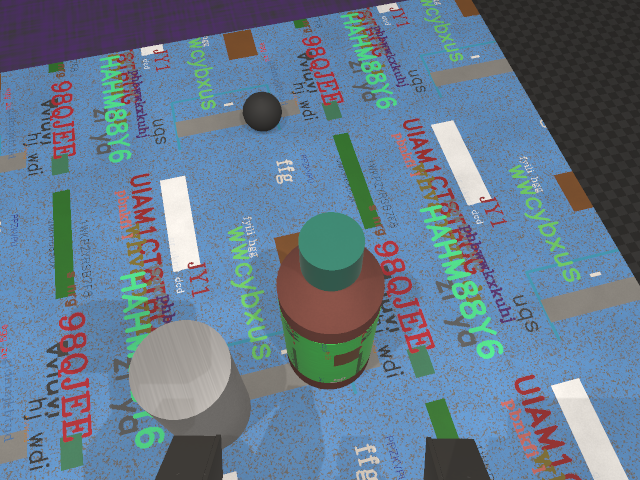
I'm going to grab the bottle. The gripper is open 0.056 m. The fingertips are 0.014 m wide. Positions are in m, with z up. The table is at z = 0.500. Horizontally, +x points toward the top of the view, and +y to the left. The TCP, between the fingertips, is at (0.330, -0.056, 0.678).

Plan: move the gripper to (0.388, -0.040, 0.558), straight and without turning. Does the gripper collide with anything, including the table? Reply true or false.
true

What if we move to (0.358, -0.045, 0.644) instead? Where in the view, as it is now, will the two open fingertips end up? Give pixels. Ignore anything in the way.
(210, 388) and (369, 389)

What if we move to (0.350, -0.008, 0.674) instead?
(70, 390) and (256, 392)

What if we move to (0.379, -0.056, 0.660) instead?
(242, 316) and (403, 318)

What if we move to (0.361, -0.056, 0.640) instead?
(245, 383) and (400, 385)

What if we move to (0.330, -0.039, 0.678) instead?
(161, 455) and (363, 457)

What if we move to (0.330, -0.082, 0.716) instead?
(314, 427) and (569, 430)
